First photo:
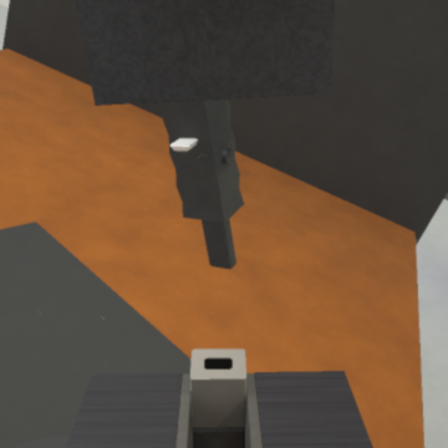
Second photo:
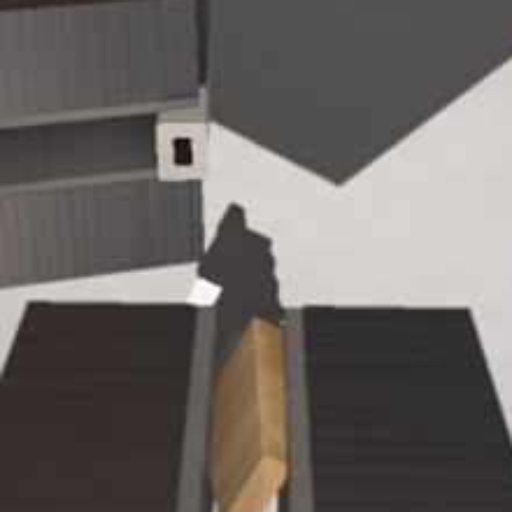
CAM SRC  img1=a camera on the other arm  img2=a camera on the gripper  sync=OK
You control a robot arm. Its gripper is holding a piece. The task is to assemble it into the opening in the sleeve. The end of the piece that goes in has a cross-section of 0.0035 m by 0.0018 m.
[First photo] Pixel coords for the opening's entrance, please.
[218, 363]
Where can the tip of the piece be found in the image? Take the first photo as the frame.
[223, 264]
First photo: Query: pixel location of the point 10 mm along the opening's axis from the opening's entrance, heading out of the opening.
[217, 305]
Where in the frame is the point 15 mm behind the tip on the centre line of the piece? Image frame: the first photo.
[205, 161]
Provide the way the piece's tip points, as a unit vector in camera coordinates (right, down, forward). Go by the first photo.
[0.15, 0.88, 0.45]
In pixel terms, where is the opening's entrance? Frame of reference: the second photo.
[182, 151]
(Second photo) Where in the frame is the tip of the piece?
[230, 217]
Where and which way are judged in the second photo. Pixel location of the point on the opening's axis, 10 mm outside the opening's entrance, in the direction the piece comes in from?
[180, 199]
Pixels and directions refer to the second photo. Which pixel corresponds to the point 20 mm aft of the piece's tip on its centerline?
[239, 318]
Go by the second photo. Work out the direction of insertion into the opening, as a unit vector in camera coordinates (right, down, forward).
[-0.06, -0.38, 0.92]
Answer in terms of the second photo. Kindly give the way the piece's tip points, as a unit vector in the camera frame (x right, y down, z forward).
[-0.08, -0.24, 0.97]
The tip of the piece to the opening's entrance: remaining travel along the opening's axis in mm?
13 mm
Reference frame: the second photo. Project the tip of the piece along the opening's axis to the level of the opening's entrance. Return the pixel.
[228, 156]
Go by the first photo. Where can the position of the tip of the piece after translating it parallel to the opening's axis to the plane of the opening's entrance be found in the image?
[223, 337]
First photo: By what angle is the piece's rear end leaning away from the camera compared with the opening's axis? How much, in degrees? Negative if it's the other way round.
1.4
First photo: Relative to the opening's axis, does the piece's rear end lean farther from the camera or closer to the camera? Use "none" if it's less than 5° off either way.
none
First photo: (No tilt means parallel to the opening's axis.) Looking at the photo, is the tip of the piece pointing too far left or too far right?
It's pointing too far right.
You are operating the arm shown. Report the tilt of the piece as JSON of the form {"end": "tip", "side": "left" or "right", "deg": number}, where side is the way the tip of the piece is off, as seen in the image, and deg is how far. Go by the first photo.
{"end": "tip", "side": "right", "deg": 8.3}
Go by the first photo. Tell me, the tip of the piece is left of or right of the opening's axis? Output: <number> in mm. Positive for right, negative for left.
1
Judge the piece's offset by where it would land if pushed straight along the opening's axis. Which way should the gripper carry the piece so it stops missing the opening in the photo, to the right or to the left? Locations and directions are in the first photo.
It should carry it to the left.
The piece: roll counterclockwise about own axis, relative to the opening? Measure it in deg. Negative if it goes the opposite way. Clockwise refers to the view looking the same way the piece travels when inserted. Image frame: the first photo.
-29.2
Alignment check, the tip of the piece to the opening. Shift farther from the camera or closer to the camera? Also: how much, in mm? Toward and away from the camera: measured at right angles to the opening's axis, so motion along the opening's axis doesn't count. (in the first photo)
5 mm closer
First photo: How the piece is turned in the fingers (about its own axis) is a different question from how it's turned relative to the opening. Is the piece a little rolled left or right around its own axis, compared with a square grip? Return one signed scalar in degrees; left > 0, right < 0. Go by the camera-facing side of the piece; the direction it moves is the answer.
27.2
